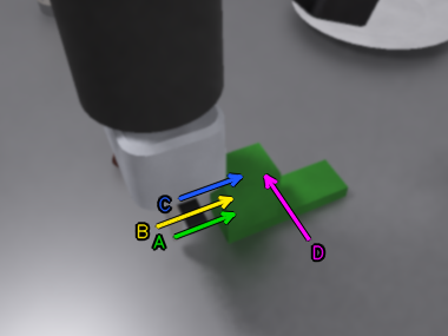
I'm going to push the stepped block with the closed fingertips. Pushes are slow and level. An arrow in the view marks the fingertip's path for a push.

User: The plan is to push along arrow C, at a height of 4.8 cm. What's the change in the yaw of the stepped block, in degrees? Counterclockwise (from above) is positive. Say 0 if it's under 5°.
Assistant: 0

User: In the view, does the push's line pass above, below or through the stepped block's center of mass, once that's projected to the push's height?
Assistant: Through it

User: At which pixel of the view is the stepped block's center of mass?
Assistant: [258, 192]

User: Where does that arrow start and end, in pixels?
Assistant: From [180, 198] to [240, 176]
